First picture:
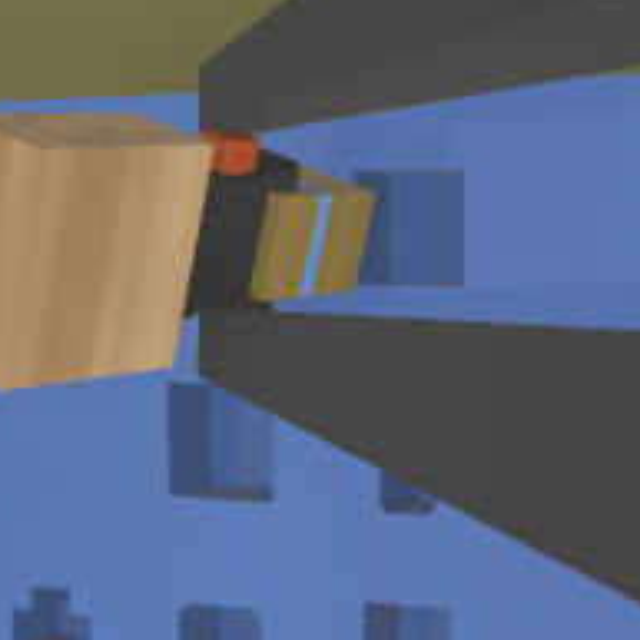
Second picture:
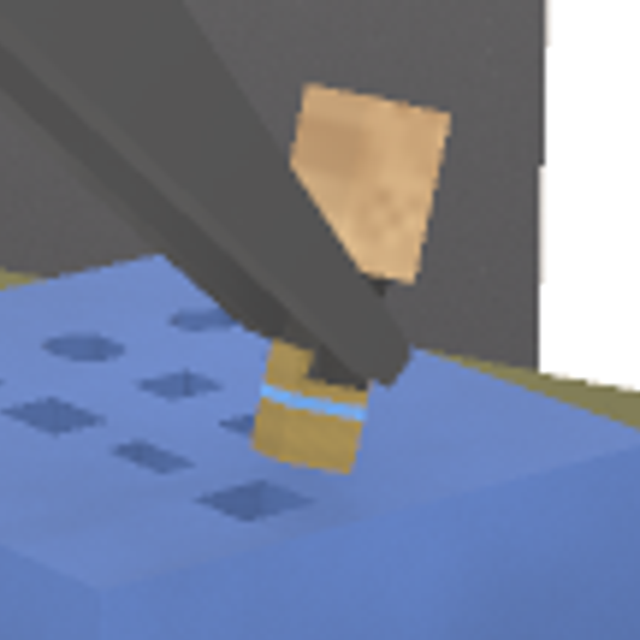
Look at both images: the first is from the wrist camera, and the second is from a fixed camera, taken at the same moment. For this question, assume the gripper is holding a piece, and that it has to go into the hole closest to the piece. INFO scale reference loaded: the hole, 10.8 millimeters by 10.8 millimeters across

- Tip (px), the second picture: [300, 462]
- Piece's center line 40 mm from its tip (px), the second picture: [375, 111]
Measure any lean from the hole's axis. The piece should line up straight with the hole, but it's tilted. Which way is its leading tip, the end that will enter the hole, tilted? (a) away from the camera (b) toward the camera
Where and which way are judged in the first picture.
b
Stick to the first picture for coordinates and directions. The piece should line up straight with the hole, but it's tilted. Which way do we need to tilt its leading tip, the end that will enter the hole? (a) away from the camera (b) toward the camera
a
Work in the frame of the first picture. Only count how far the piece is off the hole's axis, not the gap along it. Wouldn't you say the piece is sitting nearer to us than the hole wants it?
No
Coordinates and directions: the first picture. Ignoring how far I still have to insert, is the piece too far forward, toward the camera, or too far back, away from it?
It's too far back.
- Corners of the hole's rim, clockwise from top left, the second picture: [190, 498], [263, 479], [319, 502], [245, 522]
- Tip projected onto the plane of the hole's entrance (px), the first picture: [341, 226]
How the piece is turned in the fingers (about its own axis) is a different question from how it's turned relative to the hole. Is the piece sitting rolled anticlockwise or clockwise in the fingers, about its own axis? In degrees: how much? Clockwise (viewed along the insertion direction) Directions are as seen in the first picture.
Clockwise, 18 degrees
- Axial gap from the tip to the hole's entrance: 0.33 cm
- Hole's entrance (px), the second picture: [254, 500]
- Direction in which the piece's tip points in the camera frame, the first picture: [0.71, -0.08, 0.70]
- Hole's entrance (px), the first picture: [407, 227]
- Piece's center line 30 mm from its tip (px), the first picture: [86, 243]
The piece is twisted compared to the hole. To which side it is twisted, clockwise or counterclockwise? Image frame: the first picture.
Clockwise
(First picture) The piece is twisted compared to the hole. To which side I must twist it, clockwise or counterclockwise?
Counterclockwise
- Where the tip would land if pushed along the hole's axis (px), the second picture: [300, 489]
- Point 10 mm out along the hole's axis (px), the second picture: [254, 416]
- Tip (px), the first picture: [328, 226]
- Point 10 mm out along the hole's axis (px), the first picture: [368, 226]
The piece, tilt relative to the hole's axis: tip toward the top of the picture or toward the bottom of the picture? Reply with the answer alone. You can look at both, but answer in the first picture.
Up
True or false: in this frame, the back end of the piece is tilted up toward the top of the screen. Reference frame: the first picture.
False
